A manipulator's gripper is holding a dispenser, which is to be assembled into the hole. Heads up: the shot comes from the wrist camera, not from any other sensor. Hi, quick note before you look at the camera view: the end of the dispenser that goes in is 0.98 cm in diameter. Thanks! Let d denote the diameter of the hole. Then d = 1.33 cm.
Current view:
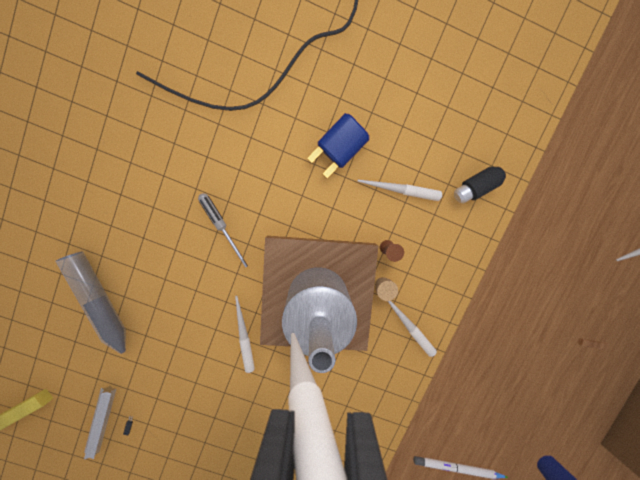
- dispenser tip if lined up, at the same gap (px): (324, 404)
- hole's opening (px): (322, 361)
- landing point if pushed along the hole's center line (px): (296, 305)
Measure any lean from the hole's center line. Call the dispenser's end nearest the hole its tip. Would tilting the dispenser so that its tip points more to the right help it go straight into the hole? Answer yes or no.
yes
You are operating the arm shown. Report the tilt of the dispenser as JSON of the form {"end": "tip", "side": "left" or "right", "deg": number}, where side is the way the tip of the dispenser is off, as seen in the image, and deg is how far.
{"end": "tip", "side": "left", "deg": 8}
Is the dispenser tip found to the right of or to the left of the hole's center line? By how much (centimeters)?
left, 1.66 cm
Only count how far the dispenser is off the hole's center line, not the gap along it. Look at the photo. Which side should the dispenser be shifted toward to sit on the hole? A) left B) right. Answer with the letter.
B
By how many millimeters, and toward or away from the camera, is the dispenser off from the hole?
38.3 mm toward the camera.
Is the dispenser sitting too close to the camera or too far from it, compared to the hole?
Too close
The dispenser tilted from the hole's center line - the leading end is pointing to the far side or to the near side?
far side
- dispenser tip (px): (292, 334)
